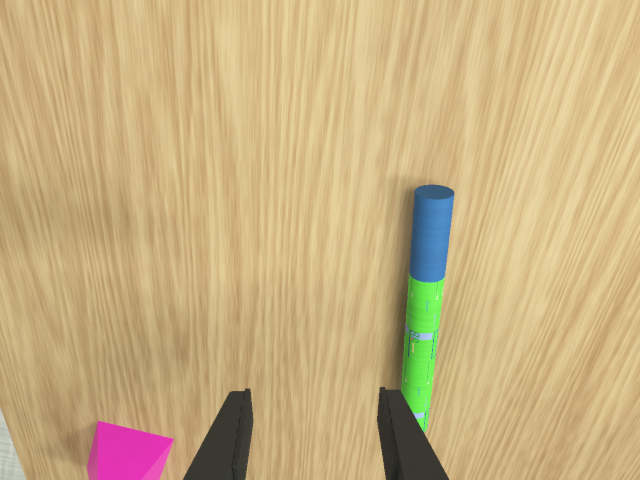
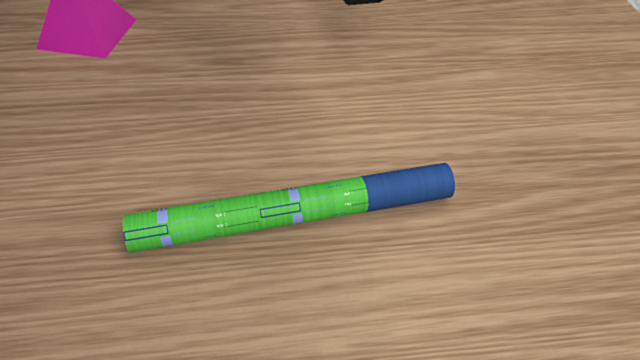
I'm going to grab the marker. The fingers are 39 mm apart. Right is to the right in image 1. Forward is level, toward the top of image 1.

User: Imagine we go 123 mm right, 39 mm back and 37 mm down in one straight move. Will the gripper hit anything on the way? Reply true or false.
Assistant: false
